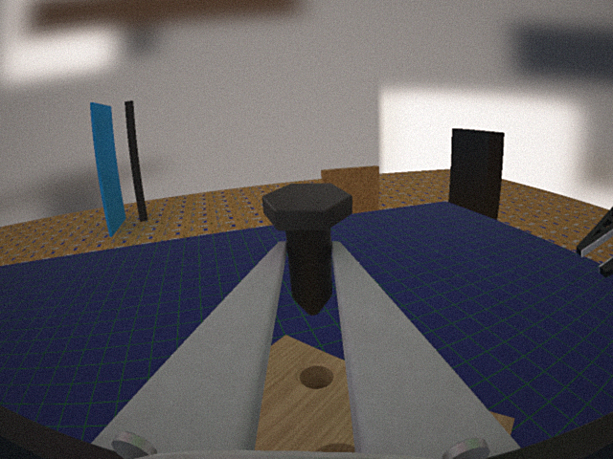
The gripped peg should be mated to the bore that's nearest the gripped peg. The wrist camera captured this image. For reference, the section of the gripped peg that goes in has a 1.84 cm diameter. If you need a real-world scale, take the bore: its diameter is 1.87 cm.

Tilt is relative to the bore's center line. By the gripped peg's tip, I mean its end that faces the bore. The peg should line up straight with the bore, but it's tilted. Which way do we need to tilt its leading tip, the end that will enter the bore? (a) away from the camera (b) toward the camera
b

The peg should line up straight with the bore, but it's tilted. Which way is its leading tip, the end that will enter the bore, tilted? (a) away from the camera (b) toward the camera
a

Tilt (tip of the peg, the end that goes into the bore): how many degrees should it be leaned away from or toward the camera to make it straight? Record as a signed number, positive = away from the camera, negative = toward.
-7°
